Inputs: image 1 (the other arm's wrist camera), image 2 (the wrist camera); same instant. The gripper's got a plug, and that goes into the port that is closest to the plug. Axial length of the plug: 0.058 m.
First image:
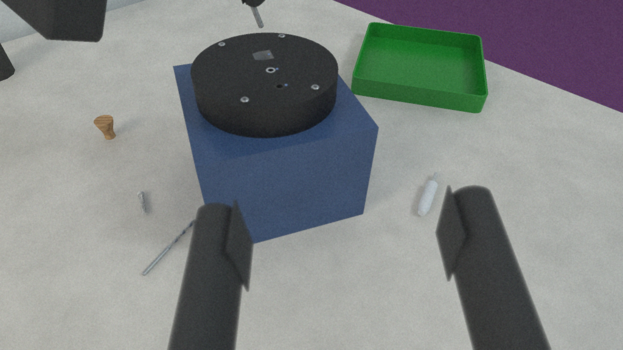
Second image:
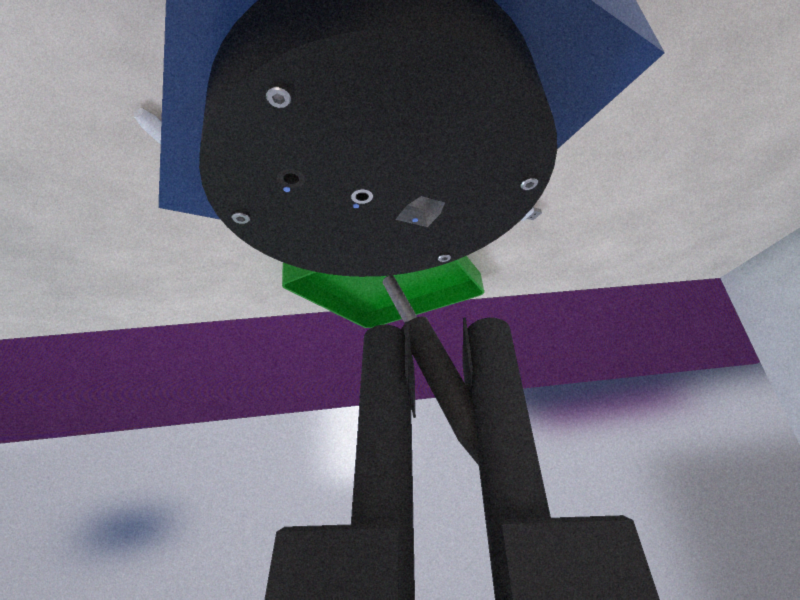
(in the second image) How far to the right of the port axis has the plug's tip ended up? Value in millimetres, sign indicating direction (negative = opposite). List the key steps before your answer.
Tip at [387, 278], port at [362, 196]
Gap along the axis ≈ 32.4 mm
Pushed straight in, it lands at [378, 192]
Its miss has a component of 17.0 px to the right
Scale that way ≈ 2.99 px/mm
Offset = 17.0 / 2.99 = 5.7 mm
=> 5.7
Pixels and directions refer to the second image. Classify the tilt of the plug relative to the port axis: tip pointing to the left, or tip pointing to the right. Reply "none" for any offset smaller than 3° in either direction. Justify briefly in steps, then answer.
Tip at [387, 278]
50 mm back along its center line: [471, 429]
If it were straight, that would be at [406, 453]
The difference has a component of 65.0 px to the right
At about 4.02 px/mm, that's 65.0 / 4.02 = 16.2 mm
Its back end leans asin(16.2 / 50) = 19° that way, so its tip points to the left
=> Left
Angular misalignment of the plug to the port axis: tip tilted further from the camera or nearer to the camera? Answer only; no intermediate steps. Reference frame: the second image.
Further
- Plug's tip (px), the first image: [261, 27]
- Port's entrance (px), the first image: [270, 70]
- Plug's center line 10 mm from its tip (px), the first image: [256, 13]
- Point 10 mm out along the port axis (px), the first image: [270, 58]
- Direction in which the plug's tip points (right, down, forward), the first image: [0.31, 0.74, 0.59]
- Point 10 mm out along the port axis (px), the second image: [364, 221]
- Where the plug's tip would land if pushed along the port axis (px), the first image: [264, 68]
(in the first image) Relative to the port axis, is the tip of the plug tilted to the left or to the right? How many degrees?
19° right
